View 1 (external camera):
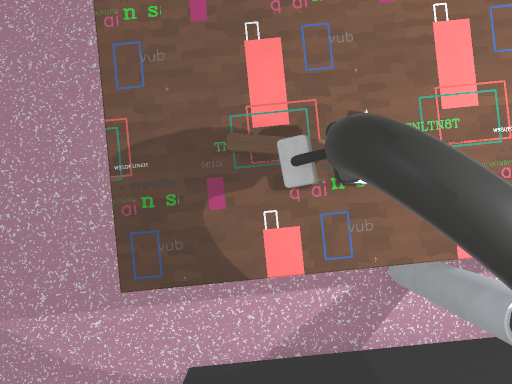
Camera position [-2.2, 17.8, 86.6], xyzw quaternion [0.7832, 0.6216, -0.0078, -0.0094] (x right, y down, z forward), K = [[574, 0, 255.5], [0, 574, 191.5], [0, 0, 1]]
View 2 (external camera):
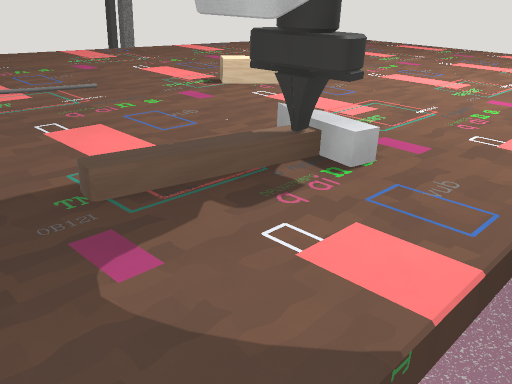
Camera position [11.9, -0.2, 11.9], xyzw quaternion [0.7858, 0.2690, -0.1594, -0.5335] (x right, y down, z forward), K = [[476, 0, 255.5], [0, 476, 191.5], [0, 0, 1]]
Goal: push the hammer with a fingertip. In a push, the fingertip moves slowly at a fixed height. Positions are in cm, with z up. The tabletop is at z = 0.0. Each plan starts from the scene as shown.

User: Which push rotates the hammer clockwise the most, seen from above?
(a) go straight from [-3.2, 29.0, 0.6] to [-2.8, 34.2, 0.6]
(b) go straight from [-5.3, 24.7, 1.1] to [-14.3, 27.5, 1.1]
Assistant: (b)

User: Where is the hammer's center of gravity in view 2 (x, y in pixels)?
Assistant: [315, 135]

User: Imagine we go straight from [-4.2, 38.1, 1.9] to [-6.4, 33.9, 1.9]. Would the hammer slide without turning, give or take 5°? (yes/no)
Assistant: yes

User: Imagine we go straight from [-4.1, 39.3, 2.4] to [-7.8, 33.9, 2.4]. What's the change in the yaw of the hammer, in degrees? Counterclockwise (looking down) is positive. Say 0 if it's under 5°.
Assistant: 19
